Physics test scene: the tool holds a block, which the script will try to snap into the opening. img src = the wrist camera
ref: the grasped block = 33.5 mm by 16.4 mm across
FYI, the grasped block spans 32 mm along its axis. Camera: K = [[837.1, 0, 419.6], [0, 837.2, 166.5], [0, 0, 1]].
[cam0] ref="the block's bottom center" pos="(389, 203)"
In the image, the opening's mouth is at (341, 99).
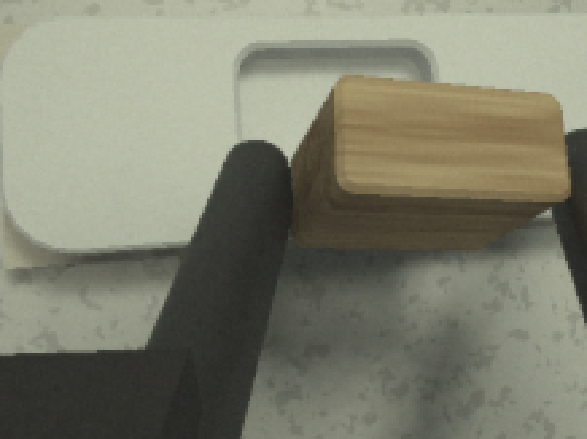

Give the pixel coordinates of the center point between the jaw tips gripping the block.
(420, 180)
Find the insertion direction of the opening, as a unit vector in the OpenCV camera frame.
[-0.26, 0.12, 0.96]
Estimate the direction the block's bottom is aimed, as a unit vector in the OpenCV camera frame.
[-0.33, 0.32, 0.89]
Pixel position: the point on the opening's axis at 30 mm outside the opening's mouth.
(373, 61)
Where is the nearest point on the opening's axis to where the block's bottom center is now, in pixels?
(363, 73)
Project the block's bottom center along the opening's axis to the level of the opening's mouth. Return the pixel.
(363, 212)
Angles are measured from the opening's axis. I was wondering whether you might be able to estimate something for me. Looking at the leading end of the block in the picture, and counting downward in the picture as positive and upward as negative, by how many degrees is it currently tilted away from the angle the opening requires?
+11.6°
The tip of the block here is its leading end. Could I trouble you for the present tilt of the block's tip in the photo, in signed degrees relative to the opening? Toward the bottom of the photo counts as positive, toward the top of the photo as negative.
+11.6°
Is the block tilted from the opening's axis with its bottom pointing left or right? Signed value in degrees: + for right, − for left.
-4.2
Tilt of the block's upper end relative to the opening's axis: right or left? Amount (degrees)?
right, 4.2°
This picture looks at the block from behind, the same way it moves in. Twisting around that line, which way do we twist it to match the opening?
Counterclockwise.
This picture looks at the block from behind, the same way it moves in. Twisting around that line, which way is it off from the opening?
Clockwise.
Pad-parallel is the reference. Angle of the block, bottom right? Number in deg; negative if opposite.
-19.7
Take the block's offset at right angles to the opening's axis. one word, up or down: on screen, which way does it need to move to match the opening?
up
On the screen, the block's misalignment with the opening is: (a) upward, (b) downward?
(b) downward
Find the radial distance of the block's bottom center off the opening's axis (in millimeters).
22.3 mm
